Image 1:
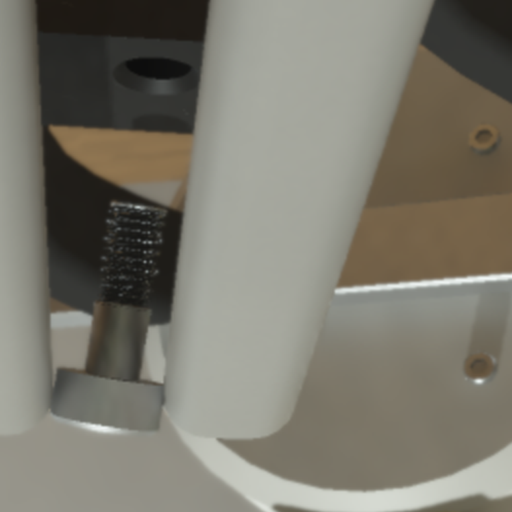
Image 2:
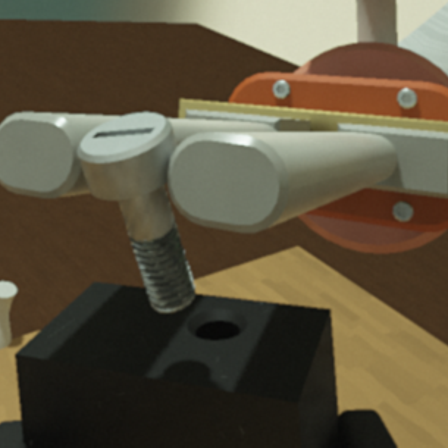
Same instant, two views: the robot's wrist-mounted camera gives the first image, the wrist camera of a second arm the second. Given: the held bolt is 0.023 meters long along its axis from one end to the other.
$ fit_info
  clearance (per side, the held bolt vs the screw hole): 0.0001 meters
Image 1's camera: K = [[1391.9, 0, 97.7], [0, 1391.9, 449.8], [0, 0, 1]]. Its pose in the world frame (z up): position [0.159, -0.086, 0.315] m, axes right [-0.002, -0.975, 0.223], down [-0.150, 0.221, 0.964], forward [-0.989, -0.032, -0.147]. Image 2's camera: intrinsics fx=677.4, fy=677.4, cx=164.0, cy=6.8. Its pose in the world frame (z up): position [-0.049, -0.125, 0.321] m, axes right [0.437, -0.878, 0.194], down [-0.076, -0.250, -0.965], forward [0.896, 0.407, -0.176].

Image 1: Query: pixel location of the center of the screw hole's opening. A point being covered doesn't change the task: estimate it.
[157, 76]
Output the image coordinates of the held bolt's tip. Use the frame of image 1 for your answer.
[139, 205]
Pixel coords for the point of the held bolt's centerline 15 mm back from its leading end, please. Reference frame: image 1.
[115, 352]
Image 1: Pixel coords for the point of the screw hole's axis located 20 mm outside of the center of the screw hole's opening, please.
[140, 281]
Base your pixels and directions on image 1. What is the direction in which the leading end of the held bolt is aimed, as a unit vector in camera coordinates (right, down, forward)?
[0.16, -0.98, -0.11]
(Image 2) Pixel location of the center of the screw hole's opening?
[217, 324]
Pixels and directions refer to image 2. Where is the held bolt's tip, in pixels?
[173, 297]
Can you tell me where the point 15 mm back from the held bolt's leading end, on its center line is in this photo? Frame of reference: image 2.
[141, 191]
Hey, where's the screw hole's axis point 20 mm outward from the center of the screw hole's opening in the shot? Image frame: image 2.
[205, 182]
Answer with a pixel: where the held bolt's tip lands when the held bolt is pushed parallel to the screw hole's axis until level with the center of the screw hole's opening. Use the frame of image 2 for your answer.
[179, 367]
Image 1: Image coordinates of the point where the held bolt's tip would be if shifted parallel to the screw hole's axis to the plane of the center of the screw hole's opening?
[146, 121]
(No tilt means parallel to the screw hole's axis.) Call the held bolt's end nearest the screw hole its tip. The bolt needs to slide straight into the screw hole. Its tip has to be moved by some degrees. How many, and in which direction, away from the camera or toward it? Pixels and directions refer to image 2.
11 degrees, toward the camera.
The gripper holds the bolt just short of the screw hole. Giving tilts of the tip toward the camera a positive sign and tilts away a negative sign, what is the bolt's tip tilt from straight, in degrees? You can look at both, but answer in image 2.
-11°
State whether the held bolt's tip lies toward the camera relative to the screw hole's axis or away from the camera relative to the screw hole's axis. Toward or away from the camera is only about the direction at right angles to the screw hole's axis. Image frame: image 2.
Toward
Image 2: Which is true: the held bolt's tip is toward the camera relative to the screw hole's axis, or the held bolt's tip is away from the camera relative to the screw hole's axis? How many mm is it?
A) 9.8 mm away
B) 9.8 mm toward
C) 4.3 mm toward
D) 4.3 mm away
B
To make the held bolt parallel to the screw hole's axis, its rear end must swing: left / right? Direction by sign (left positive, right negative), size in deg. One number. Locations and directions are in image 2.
-10
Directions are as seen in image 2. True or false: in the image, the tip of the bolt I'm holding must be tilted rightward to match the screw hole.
False
